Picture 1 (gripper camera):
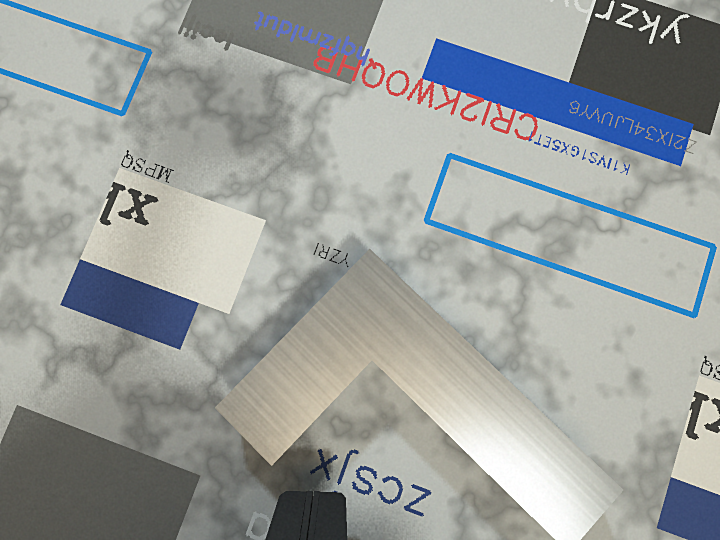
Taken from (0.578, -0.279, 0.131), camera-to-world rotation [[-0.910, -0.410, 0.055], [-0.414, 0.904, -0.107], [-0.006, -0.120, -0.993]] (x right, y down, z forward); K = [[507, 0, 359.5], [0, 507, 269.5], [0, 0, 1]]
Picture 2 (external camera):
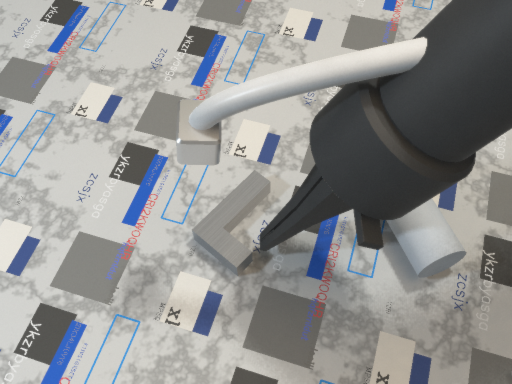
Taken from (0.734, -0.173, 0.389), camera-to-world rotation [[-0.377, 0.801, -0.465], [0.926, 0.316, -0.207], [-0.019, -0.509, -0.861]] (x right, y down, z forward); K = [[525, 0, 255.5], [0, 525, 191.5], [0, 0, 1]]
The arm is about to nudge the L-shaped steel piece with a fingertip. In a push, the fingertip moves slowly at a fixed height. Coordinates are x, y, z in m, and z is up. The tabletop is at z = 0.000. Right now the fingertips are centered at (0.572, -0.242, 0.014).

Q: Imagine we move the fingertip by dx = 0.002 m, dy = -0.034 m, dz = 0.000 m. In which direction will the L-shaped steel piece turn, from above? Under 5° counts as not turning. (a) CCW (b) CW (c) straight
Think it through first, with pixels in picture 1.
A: The push goes from (313, 498) to (367, 353).
In picture 1, it goes mostly up.
The center of mass is at (411, 387).
The push's line passes left of the center of mass.
Pushing up, left of the center of mass, turns it clockwise.
Answer: b

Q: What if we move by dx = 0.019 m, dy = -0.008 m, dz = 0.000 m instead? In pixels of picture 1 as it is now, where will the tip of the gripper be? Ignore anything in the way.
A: (252, 429)

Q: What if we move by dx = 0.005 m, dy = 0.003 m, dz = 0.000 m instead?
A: (288, 501)
